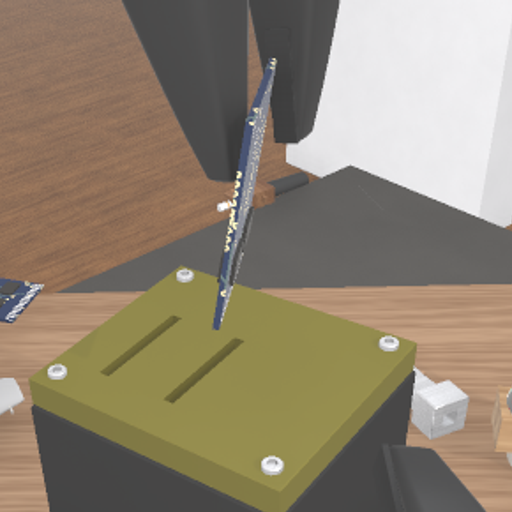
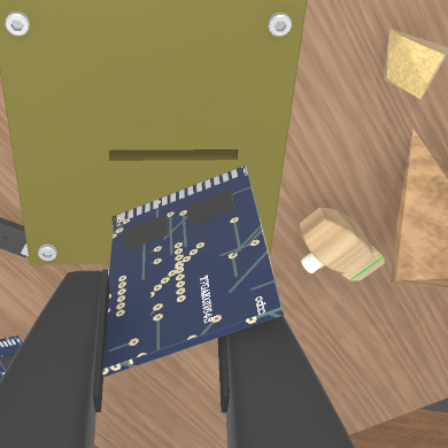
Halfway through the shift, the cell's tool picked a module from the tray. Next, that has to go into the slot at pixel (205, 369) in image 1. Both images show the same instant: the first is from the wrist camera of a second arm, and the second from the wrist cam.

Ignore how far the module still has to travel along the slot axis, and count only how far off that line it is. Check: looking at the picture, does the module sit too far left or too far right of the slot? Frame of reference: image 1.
Too far right
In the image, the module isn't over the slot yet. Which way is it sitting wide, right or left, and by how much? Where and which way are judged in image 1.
Right, 6 mm
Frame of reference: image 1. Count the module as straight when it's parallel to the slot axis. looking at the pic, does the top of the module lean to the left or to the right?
right
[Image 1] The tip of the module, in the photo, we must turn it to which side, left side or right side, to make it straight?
right
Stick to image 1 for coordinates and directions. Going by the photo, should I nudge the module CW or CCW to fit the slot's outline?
Nudge it 24° CW.
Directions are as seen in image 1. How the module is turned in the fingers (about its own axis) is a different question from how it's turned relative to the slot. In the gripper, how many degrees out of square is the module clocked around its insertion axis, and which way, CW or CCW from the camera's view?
24° CCW
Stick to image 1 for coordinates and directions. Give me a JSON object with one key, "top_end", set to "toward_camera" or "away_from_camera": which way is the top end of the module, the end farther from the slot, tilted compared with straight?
{"top_end": "toward_camera"}
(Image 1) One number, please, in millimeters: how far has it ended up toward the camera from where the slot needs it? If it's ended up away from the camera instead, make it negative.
+4 mm
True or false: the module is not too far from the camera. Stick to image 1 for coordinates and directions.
True
